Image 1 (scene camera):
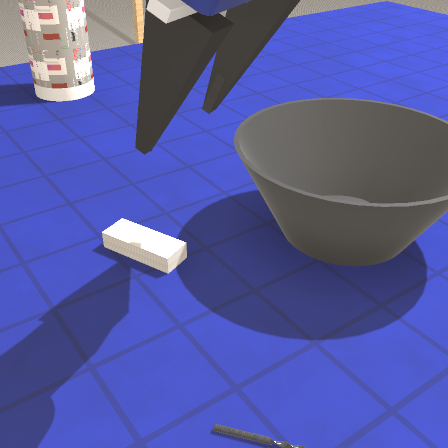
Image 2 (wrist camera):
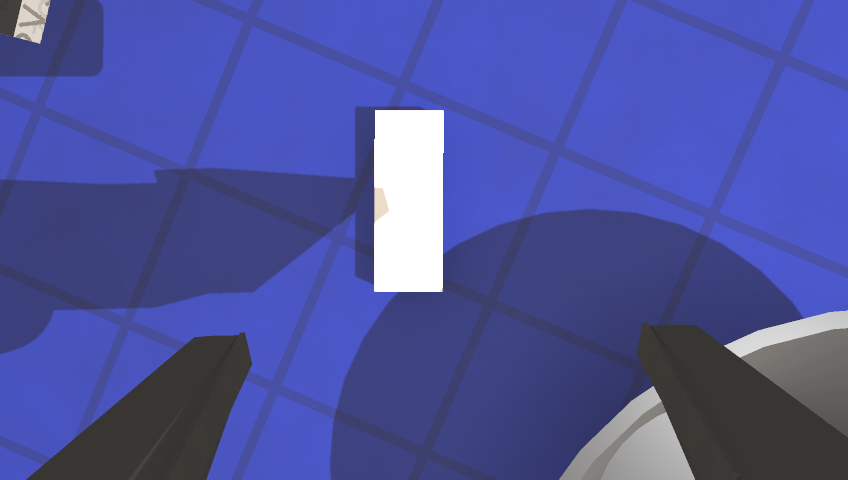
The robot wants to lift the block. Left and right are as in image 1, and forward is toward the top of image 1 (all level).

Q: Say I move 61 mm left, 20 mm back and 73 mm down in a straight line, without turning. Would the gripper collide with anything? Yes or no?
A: No
